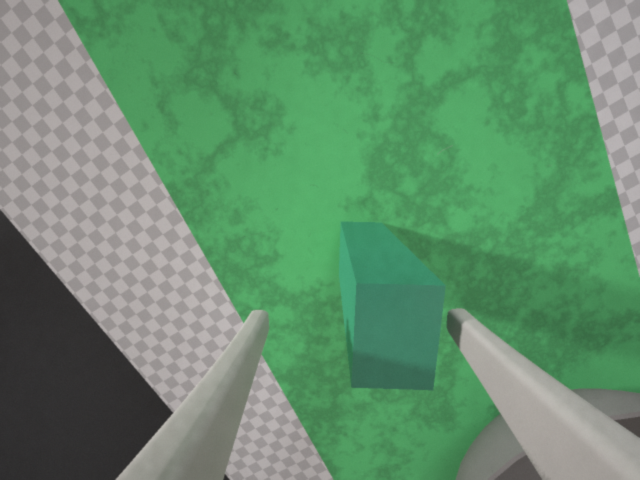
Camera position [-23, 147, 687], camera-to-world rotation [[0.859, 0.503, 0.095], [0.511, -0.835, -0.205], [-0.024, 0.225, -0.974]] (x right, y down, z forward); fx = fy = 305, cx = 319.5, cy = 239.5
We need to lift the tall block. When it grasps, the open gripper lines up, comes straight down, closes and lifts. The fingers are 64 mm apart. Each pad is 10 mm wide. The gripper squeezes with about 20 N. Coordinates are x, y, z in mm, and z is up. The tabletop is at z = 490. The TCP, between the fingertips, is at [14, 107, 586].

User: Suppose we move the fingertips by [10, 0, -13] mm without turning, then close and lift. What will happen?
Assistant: It's held firmly, and lifts cleanly.
